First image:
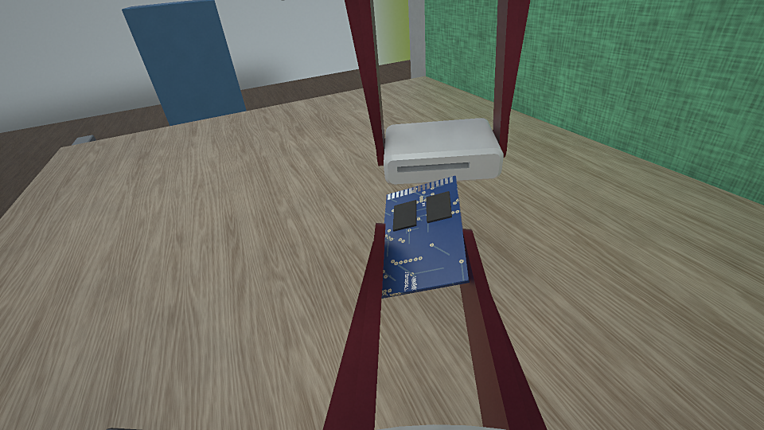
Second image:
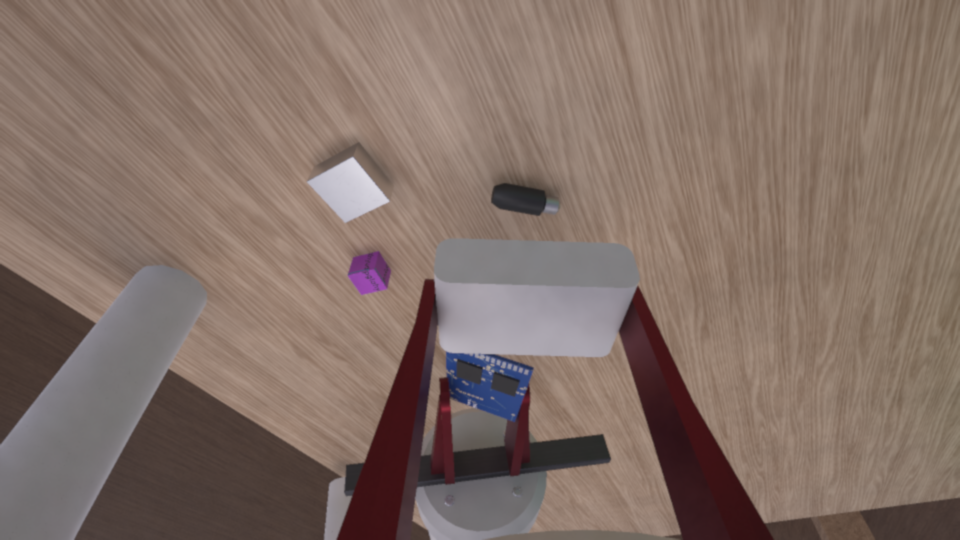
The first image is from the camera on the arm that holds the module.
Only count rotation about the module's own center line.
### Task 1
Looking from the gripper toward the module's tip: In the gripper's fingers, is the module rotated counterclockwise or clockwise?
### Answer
counterclockwise
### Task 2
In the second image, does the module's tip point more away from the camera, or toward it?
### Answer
toward
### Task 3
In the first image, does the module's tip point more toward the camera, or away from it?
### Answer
away
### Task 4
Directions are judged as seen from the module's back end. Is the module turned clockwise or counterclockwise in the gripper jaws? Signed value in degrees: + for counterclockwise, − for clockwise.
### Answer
25.9
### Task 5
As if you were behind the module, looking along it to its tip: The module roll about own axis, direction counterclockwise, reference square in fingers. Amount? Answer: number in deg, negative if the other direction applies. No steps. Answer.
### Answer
25.9
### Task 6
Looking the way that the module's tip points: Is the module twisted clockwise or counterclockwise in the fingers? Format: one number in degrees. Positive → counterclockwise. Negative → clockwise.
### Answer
25.9
